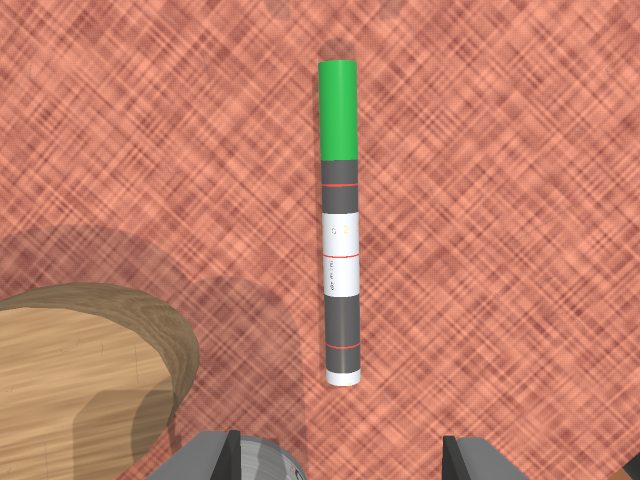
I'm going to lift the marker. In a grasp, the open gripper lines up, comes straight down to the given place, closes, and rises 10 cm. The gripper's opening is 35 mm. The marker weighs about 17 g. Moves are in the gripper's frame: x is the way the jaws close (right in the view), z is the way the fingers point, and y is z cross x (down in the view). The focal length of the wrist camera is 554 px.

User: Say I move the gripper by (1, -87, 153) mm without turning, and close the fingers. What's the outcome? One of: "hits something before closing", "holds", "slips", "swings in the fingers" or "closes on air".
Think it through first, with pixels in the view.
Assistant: Open fingertips: (306, 69) and (390, 69)
Their height above the table: 7 mm
Way in: clear.
The fingers overlap it by 9 mm from their tips.
Width at the pads: 15 mm
Once gripped, the pads press on it head-on.
Weight: about 17 g
Center of mass: (340, 227), 66 mm horizontally from the middle of where it's gripped
The pads can hold that.
Answer: holds

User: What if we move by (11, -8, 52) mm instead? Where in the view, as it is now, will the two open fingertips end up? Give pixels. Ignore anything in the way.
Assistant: (317, 326) and (450, 328)

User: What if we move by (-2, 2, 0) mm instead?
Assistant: (228, 472) and (427, 478)
